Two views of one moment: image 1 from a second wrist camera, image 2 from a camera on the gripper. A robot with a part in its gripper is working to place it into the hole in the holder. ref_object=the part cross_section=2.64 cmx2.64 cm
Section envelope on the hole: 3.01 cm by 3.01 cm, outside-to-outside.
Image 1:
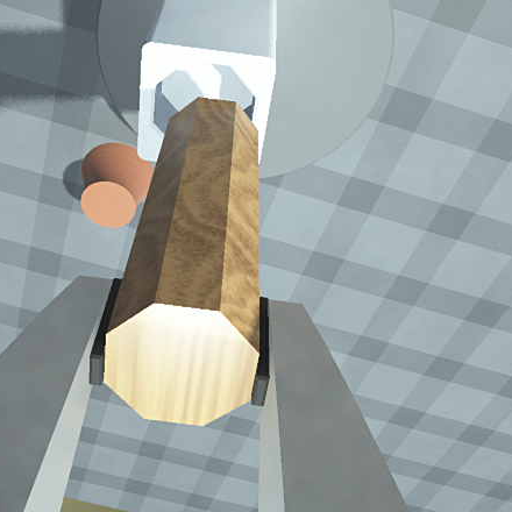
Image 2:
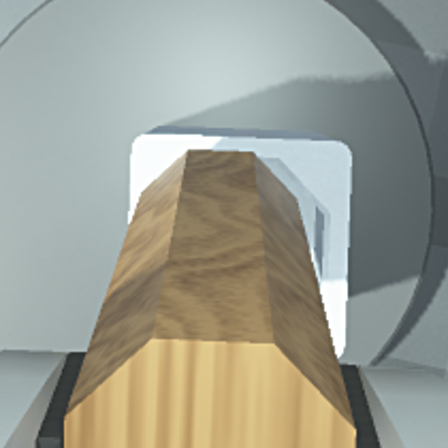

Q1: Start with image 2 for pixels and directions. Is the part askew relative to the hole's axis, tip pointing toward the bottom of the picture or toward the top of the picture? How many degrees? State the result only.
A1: Up, 7.0°
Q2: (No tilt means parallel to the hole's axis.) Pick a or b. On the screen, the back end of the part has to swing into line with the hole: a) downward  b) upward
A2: b
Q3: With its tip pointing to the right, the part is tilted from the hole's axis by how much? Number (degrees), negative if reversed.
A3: 0.3
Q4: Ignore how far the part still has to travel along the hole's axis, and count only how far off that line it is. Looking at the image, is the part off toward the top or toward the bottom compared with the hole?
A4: It's off toward the top of the image.
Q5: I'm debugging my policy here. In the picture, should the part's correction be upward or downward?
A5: Downward
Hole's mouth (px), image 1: [203, 111]
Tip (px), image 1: [211, 142]
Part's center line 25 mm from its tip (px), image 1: [206, 178]
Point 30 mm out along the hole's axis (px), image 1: [194, 163]
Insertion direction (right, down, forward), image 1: [0.08, -0.64, 0.76]
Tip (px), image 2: [217, 227]
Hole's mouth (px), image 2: [237, 247]
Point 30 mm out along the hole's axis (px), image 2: [240, 270]
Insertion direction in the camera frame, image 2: [0.03, -0.01, 1.00]
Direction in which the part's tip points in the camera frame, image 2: [0.04, -0.13, 0.99]
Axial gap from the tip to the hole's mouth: 9.8 mm
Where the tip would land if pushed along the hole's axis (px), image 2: [217, 221]
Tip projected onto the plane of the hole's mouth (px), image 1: [214, 126]
